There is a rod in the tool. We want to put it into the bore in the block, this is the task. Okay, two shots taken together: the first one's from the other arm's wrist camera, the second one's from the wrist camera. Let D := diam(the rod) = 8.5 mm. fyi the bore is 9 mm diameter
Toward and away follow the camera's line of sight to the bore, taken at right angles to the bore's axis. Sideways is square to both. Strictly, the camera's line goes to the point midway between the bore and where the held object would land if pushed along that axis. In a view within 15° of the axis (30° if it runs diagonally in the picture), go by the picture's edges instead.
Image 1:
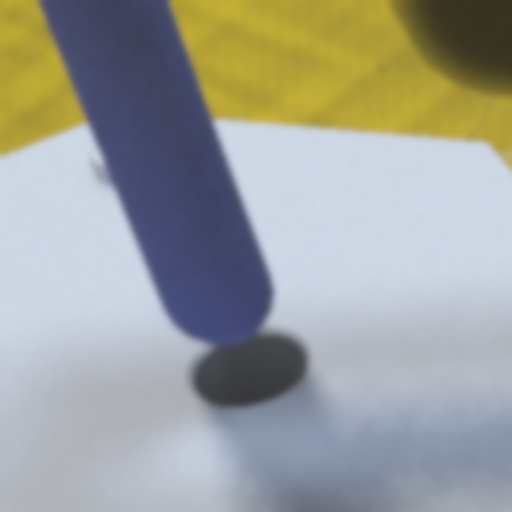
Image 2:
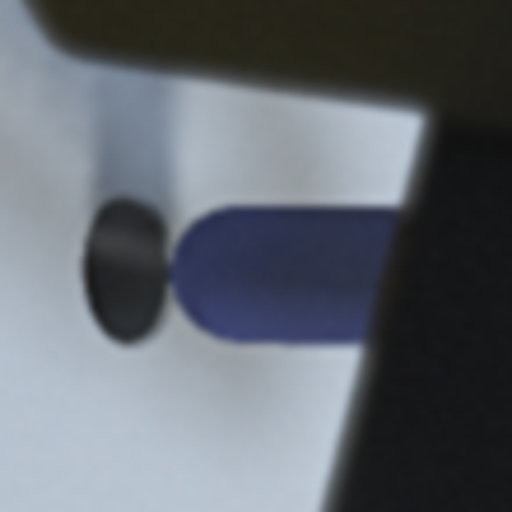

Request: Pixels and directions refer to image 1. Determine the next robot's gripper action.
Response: It's lined up and straight, so push it straight in.
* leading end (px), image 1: [232, 331]
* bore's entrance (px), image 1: [249, 366]
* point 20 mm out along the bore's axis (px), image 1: [170, 165]
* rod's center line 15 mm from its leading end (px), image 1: [173, 179]
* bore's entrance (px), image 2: [131, 271]
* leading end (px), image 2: [183, 273]
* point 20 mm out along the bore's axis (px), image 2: [414, 276]
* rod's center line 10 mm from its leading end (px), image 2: [323, 276]
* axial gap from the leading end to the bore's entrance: 4 mm
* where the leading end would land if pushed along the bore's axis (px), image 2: [133, 272]
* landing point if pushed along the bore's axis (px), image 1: [246, 366]
